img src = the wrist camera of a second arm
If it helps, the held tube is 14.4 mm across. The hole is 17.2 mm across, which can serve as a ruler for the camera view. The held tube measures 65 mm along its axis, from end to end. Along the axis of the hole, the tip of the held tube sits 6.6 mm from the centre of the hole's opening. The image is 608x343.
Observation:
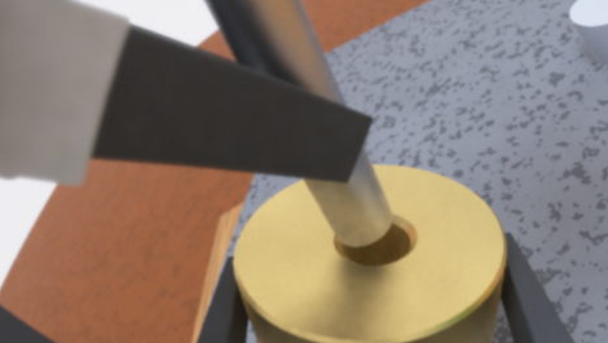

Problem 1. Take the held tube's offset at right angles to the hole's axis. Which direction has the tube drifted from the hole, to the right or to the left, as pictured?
It has drifted to the left.

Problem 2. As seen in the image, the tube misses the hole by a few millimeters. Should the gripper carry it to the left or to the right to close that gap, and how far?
To the right, 2.6 mm

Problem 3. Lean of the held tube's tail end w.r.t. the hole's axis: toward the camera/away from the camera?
Toward

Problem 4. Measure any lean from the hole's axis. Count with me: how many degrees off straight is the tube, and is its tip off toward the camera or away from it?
11.2 degrees, away from the camera.

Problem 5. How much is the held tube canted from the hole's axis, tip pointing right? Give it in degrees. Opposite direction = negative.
14.9

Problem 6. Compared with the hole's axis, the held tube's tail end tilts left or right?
Left

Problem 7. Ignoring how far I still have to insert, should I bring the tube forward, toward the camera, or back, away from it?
I should bring it back.
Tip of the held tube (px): (363, 221)
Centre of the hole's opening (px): (375, 237)
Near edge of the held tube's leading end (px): (366, 245)
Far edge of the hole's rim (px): (373, 216)
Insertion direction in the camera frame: [0.05, 0.82, 0.57]
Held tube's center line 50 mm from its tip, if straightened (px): (345, 5)
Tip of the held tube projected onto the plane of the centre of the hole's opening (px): (364, 242)
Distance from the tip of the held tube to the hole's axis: 3.2 mm
